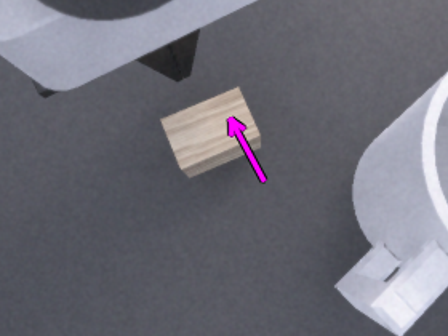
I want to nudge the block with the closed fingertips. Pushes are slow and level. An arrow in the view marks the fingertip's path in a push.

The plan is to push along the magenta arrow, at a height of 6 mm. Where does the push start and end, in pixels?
From [263, 179] to [231, 119]

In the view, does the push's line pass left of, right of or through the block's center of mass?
Right of it

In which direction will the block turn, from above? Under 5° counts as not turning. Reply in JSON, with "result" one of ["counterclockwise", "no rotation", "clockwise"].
{"result": "counterclockwise"}
